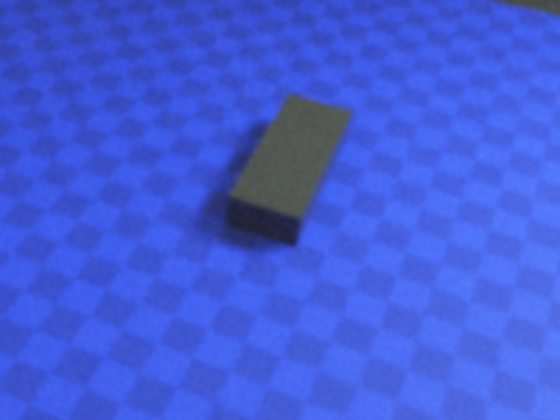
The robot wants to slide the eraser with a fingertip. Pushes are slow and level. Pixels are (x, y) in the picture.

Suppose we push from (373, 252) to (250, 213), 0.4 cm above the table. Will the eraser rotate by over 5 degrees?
Yes
